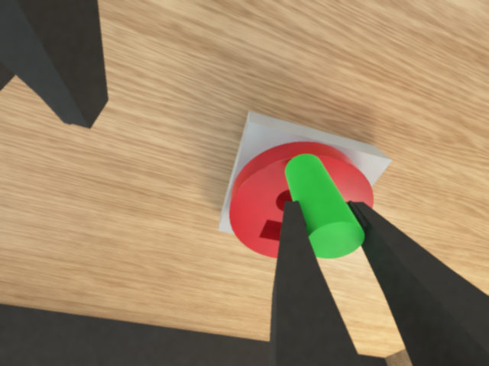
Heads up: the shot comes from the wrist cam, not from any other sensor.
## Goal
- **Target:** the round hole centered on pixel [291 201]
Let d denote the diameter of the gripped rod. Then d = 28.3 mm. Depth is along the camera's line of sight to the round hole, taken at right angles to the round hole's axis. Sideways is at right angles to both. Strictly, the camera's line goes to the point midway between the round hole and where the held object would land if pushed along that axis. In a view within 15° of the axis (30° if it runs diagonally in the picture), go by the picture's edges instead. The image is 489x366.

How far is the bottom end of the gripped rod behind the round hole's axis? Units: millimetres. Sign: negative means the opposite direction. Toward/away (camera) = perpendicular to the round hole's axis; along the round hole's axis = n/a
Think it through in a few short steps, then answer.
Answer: Leading end at (303, 170), round hole at (291, 201)
Gap along the axis ≈ 11.4 mm
Pushed straight in, it lands at (300, 162)
Its miss has a component of 33.6 px toward the viewer
Scale that way ≈ 0.91 px/mm
Offset = 33.6 / 0.91 = 36.9 mm
Answer: -36.9

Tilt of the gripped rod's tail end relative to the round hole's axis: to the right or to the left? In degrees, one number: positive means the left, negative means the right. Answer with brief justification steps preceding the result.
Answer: Leading end at (303, 170)
50 mm back along its center line: (323, 215)
If it were straight, that would be at (323, 215)
The difference has a component of 0.0 px to the left
At about 1.82 px/mm, that's 0.0 / 1.82 = 0.0 mm
Its tail end leans asin(0.0 / 50) = 0° that way
Answer: 0
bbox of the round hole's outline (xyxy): [275, 189, 306, 212]
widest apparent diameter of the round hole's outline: 31 px
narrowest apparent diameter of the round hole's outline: 23 px
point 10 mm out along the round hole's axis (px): (293, 208)
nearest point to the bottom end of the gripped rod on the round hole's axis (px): (293, 209)
